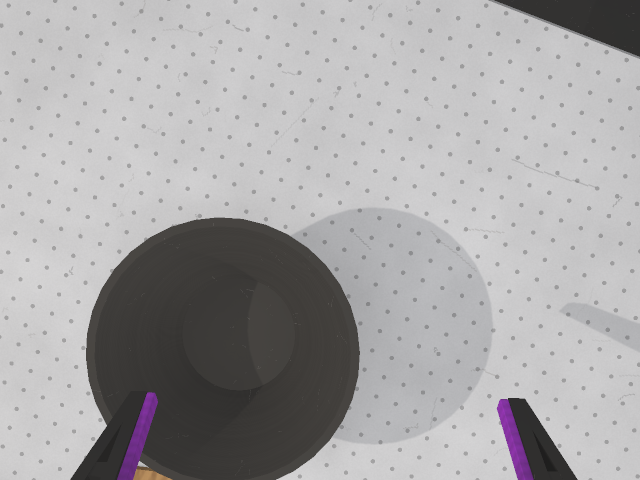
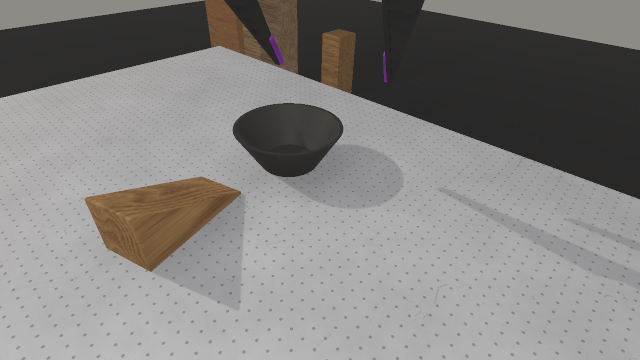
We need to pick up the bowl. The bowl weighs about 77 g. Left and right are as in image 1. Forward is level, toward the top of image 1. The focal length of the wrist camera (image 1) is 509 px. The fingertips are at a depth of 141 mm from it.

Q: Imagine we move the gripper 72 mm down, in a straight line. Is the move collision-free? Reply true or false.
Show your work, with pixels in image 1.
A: Path of the gripper's tip: [326, 399] to [327, 339]
Height above the table: 101 mm to 29 mm
Nothing is in the way.
Answer: true

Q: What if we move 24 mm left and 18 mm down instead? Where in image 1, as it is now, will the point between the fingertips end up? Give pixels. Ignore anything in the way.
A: [250, 379]

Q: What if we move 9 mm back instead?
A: [326, 430]
